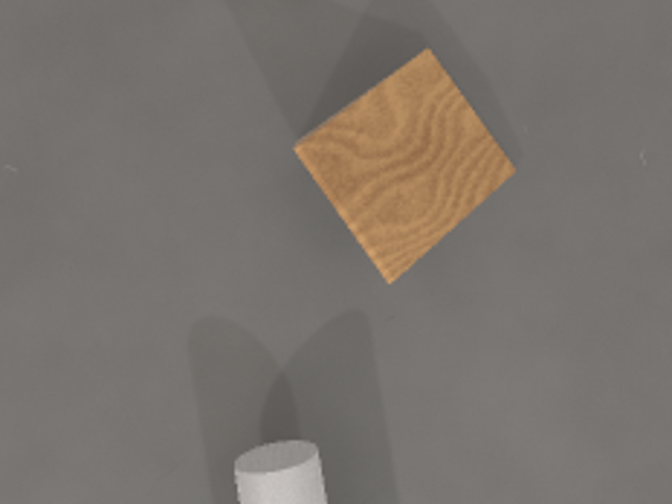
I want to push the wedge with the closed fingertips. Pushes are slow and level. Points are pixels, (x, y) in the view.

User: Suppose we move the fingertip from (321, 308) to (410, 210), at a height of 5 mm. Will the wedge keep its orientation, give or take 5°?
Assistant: No.
